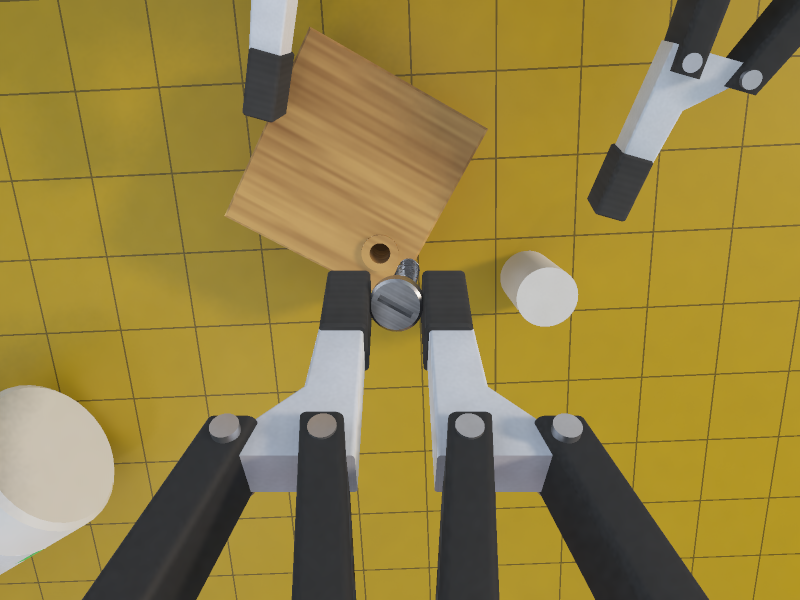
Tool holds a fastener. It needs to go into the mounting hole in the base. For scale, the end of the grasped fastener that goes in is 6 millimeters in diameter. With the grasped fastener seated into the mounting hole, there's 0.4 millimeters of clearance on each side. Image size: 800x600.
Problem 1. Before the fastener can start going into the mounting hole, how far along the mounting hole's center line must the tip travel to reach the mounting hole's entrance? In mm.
Hard to tell from nearly end-on: about 19 to 38 mm. A side view would help.
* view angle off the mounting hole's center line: 11°
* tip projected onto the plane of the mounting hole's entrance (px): (406, 248)
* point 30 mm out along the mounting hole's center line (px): (376, 274)
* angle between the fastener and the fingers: 25°

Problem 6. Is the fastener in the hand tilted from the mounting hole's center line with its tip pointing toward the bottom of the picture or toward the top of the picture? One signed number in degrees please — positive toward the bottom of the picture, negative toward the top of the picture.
0
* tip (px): (408, 269)
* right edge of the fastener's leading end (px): (419, 269)

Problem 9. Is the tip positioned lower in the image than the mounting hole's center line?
no

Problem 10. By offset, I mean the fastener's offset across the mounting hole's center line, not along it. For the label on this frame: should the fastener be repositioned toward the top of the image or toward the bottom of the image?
Bottom
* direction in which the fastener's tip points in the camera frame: [0.10, -0.27, 0.96]
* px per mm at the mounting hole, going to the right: 3.1
